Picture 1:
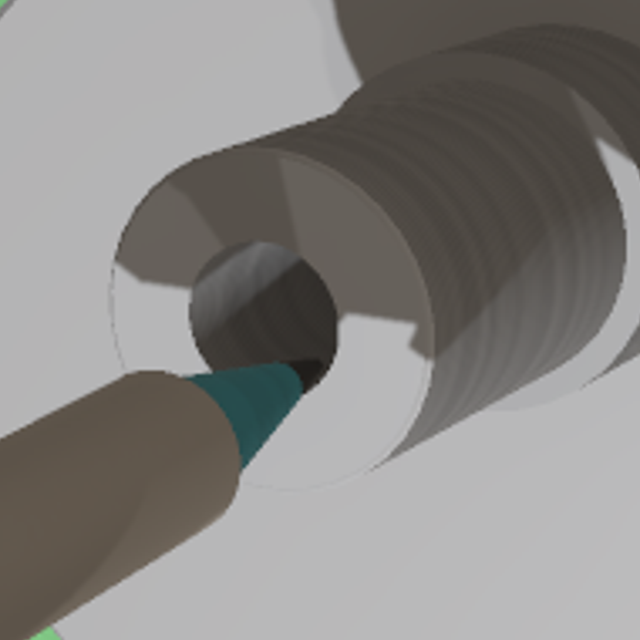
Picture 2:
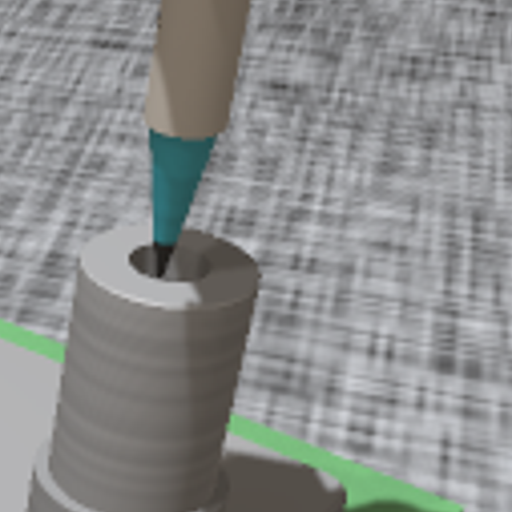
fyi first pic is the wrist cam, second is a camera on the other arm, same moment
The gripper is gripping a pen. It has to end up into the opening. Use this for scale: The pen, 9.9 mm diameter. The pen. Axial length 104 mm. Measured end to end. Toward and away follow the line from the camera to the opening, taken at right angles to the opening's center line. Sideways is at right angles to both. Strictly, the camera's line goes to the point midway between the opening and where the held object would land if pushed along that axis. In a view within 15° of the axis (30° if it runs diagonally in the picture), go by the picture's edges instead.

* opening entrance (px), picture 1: (262, 321)
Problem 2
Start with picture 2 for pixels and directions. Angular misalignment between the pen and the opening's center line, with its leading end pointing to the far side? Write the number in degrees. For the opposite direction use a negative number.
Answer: 2
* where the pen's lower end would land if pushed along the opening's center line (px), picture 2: (159, 277)
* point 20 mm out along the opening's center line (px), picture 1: (109, 387)
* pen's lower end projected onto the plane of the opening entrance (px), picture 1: (317, 364)
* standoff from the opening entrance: 0.2 mm
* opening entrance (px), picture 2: (169, 262)
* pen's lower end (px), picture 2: (159, 275)
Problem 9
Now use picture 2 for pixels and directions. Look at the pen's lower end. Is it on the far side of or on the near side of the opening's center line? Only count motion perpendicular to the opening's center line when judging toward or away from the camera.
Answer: near side
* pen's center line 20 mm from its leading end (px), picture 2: (183, 132)
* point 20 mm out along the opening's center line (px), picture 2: (197, 118)
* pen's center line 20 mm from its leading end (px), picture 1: (174, 445)
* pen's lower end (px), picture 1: (315, 365)
